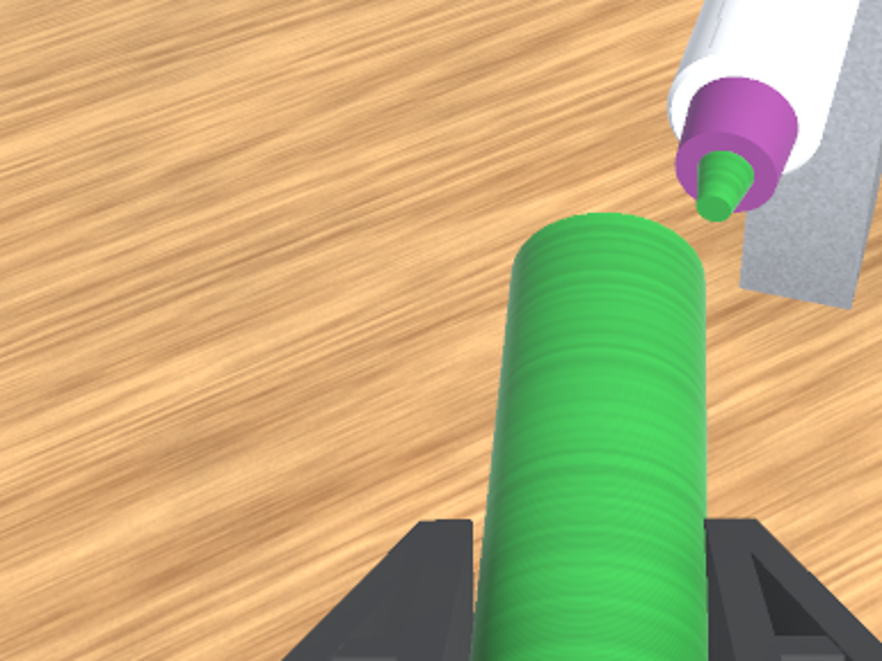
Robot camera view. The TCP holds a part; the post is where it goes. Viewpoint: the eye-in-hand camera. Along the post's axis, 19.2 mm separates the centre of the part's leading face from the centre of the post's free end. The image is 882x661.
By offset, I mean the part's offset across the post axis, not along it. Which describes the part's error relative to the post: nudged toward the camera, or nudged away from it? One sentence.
It's nudged toward the camera.

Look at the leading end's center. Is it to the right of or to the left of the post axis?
Left

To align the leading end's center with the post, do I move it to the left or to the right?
Right

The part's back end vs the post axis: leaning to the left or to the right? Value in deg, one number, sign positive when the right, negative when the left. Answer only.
13

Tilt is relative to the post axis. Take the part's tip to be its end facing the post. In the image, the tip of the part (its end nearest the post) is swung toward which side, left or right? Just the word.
left

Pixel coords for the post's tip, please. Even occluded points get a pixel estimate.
[713, 209]

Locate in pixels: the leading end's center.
[608, 279]

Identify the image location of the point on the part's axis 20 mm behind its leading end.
[598, 476]

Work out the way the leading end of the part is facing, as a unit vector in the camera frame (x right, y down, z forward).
[0.04, -0.75, 0.66]

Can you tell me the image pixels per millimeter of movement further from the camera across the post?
7.7

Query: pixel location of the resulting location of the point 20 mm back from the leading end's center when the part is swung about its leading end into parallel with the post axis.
[536, 466]

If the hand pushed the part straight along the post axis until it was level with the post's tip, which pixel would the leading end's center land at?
[664, 132]
